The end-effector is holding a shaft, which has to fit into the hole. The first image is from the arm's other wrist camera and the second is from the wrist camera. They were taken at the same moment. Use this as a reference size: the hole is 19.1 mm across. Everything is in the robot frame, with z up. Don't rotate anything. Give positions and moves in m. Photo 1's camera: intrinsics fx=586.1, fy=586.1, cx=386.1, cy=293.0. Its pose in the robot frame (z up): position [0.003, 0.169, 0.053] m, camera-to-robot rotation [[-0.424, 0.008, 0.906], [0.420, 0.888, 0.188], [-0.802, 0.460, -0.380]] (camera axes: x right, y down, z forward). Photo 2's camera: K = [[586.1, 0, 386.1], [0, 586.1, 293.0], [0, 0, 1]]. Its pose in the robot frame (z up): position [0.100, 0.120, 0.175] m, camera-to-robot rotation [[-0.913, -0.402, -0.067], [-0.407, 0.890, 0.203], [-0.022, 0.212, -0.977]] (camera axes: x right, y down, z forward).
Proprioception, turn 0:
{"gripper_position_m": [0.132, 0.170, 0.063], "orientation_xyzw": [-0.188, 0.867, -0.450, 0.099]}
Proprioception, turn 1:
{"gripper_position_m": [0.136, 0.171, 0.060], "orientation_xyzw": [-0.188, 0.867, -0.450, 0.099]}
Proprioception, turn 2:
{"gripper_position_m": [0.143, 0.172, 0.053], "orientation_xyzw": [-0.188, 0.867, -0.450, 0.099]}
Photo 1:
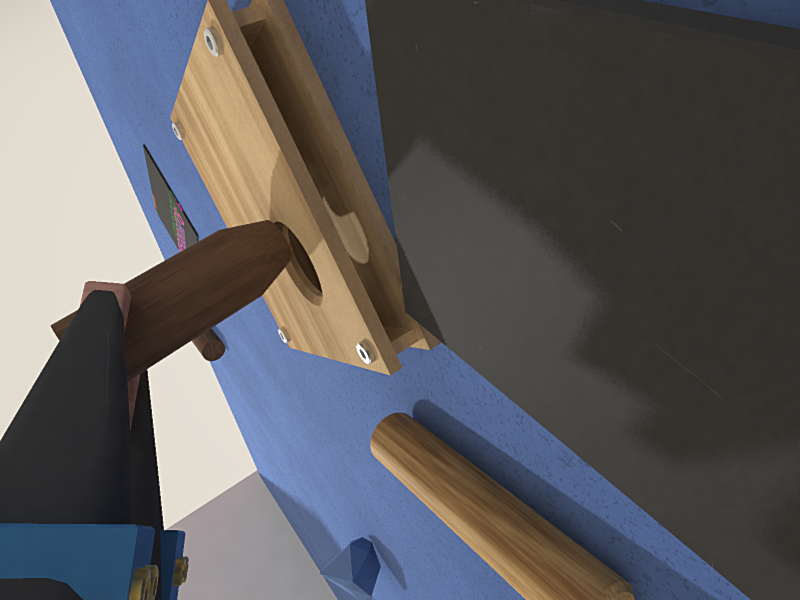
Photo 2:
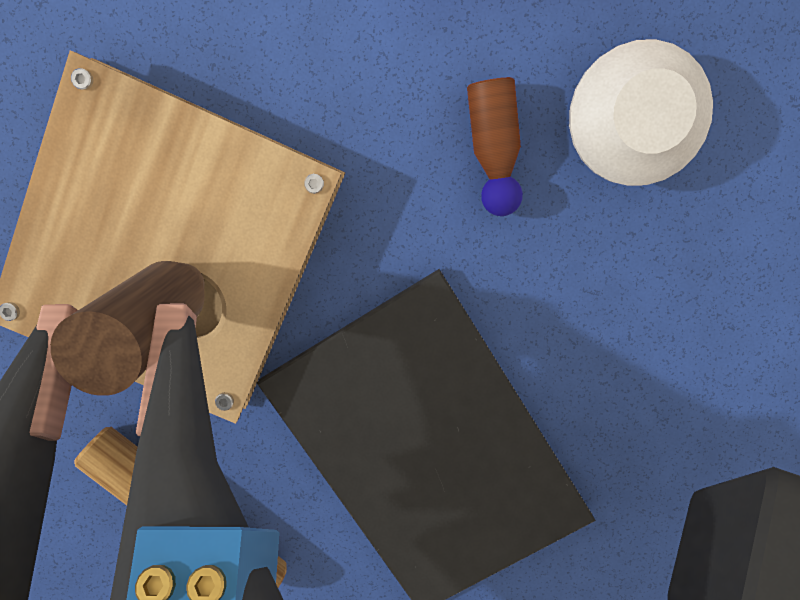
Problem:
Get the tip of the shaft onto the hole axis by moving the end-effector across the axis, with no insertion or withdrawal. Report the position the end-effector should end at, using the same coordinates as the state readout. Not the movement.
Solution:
[0.140, 0.179, 0.053]

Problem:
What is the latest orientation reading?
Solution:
[-0.188, 0.867, -0.450, 0.099]
